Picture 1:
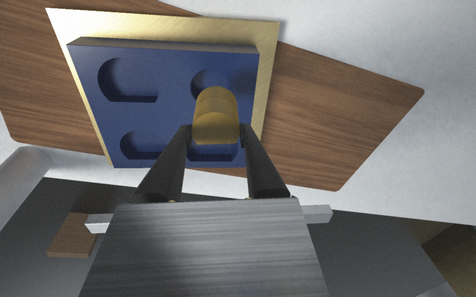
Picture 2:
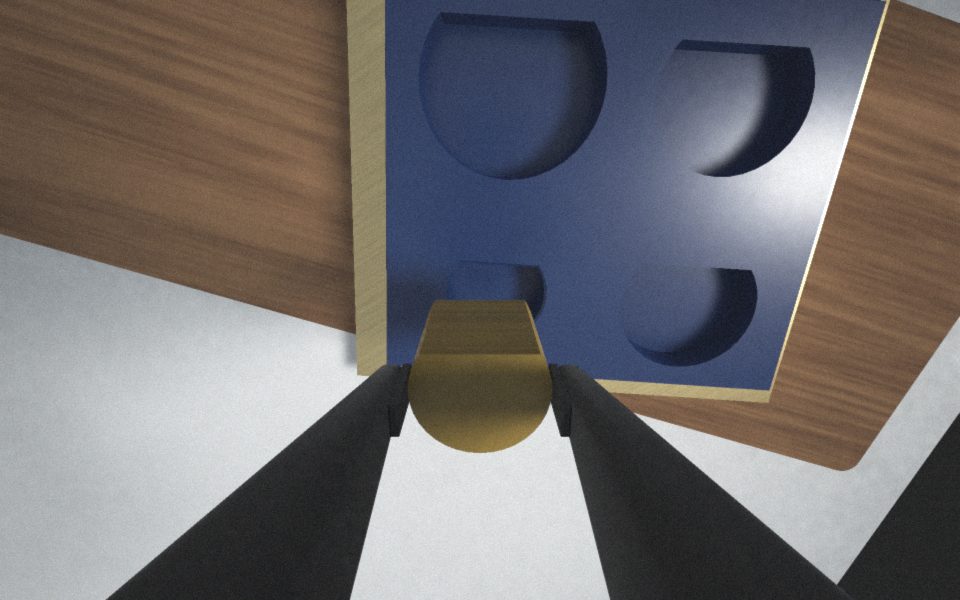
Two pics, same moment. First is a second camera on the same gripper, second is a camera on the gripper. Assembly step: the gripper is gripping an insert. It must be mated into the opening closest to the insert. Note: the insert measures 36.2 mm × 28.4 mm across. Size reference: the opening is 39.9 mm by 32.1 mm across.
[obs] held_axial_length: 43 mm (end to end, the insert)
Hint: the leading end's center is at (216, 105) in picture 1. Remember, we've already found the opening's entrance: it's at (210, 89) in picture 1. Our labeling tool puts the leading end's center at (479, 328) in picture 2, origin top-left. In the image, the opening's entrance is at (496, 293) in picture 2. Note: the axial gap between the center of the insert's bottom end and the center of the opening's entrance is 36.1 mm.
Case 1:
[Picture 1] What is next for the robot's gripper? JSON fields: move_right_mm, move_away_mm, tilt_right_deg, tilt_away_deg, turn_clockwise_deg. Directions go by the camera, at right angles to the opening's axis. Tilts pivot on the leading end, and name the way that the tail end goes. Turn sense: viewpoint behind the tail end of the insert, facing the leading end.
{"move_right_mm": -5.8, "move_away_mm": 1.6, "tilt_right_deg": 1, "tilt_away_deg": 0, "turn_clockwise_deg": 4}
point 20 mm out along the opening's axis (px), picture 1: (210, 98)
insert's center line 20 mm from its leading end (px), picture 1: (216, 117)
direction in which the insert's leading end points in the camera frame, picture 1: [-0.06, -0.64, 0.77]
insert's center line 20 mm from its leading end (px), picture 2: (479, 353)
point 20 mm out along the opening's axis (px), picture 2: (496, 309)
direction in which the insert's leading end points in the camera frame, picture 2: [0.00, -0.31, 0.95]
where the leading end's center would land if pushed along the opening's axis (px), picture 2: (482, 296)
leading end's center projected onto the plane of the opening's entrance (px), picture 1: (216, 88)
